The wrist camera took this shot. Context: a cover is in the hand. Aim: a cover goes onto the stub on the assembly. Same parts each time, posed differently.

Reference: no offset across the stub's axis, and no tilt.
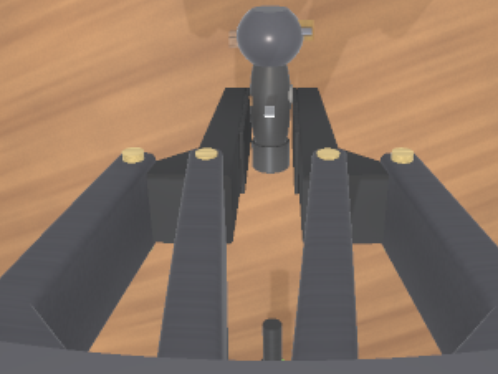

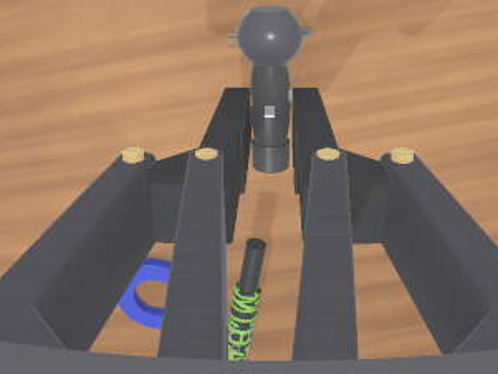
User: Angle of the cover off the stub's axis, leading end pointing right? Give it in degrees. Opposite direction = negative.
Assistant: 10

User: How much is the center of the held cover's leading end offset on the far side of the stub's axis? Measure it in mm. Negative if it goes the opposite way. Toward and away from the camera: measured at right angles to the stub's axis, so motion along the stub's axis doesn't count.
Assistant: -4.0
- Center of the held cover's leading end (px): (270, 166)
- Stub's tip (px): (256, 243)
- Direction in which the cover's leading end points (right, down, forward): [0.00, 0.96, 0.30]

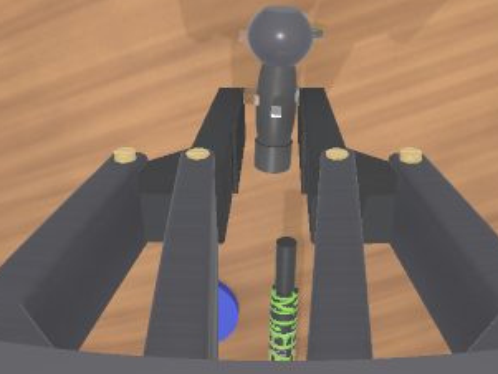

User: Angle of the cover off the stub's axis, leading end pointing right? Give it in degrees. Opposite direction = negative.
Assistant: -2

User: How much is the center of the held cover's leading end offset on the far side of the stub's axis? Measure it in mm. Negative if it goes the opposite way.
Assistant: -2.5
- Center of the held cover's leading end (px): (272, 165)
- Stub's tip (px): (286, 242)
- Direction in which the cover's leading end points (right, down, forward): [-0.06, 0.95, 0.30]

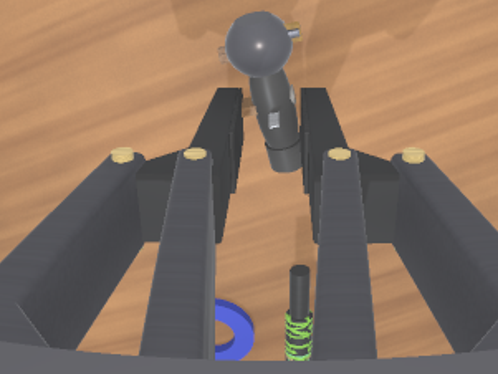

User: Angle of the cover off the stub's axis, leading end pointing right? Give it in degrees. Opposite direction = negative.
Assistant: 12

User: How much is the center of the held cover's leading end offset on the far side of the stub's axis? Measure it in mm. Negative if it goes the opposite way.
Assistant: 1.6
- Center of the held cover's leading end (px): (288, 163)
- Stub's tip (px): (300, 270)
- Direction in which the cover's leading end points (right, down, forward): [0.21, 0.88, 0.43]

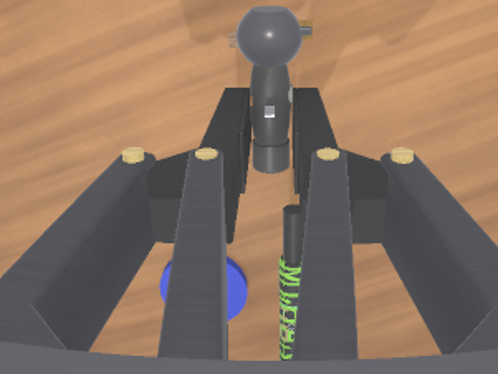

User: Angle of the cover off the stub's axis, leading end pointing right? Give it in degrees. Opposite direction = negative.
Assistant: 0

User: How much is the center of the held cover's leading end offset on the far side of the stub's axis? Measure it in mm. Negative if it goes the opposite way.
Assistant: -3.2
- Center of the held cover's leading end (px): (271, 166)
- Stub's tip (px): (293, 209)
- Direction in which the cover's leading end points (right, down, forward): [0.01, 0.96, 0.30]

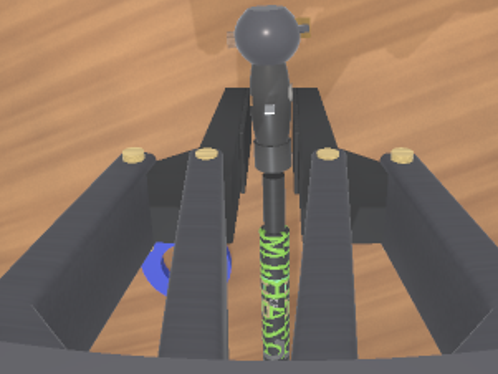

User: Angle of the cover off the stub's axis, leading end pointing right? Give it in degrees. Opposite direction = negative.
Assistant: 2

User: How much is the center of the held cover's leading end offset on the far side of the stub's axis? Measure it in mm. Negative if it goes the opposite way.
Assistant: -0.2
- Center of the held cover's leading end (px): (273, 166)
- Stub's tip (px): (273, 174)
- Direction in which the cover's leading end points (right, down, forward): [0.04, 0.96, 0.27]

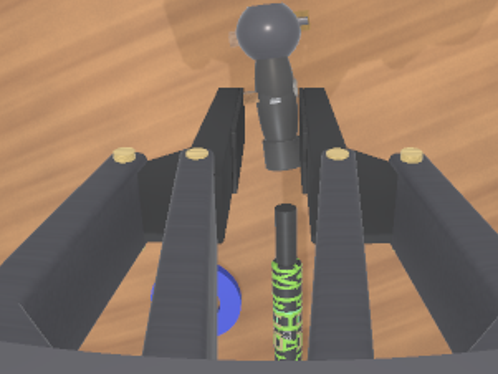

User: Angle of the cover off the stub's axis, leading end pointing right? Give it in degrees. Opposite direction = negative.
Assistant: 6

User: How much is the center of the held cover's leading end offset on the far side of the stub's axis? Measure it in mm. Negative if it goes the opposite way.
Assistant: -3.1
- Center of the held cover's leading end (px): (284, 166)
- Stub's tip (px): (285, 207)
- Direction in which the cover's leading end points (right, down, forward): [0.12, 0.99, 0.10]

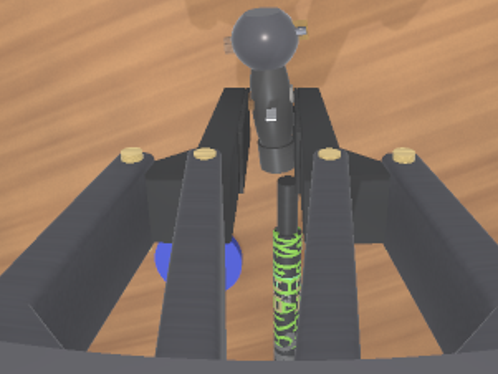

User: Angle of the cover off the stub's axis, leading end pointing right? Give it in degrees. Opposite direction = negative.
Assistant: 5

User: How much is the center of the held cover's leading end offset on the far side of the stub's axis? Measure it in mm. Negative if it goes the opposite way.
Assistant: -5.3
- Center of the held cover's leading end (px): (278, 165)
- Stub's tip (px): (287, 180)
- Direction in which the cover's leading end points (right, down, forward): [0.09, 0.93, 0.35]
